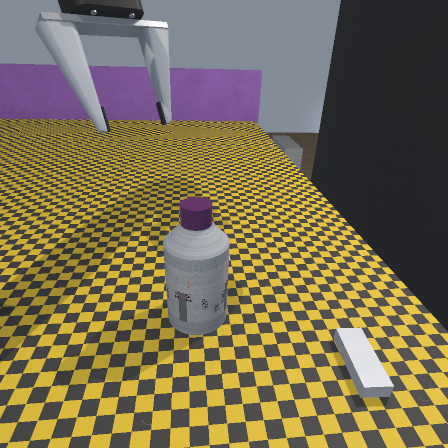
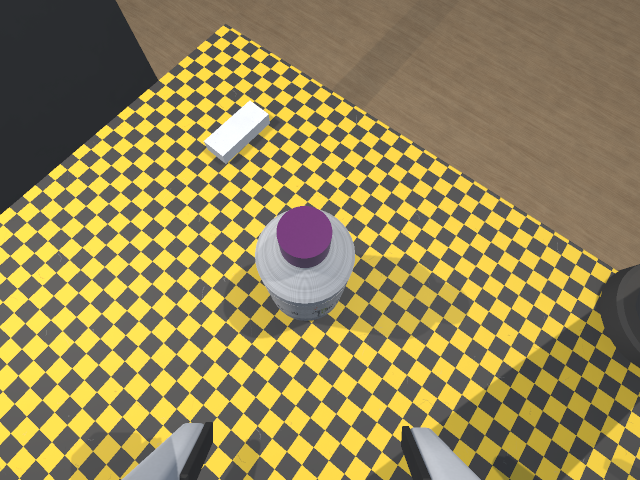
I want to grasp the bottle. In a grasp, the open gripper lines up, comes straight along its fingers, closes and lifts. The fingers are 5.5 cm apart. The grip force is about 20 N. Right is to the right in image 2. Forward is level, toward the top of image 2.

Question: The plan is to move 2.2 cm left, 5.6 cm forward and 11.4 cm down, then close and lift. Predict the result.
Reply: A finger hits the bottle on the way in.

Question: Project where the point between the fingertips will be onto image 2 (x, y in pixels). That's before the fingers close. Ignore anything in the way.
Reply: (275, 304)

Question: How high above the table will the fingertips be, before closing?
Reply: 5.9 cm

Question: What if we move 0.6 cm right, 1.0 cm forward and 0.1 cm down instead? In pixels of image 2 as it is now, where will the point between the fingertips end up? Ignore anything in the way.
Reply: (329, 397)

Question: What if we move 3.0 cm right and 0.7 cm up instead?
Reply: (416, 437)
